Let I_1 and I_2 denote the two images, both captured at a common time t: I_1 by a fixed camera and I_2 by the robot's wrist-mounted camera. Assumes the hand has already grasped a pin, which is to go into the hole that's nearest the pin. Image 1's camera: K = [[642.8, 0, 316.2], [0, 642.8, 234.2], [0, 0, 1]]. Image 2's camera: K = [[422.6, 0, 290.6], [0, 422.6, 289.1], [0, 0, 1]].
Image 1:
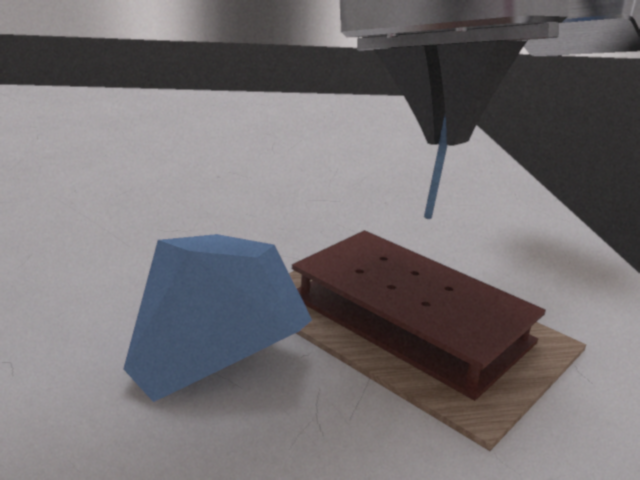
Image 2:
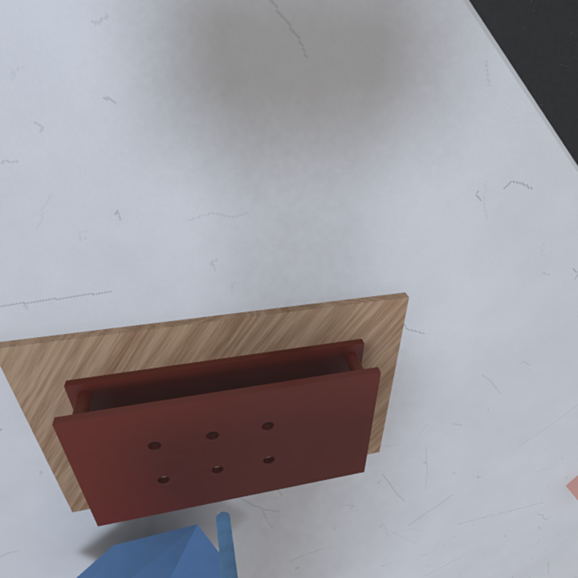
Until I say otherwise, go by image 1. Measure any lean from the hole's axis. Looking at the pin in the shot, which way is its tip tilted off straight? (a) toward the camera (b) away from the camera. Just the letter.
a
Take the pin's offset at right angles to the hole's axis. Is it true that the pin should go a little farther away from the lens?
No
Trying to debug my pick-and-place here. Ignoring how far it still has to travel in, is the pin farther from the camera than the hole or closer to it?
Farther
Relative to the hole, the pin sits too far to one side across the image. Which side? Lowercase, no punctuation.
right
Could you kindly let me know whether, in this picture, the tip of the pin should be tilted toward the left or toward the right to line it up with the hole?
The tip should be tilted toward the right.
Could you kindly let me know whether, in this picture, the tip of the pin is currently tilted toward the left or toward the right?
The tip is tilted toward the left.
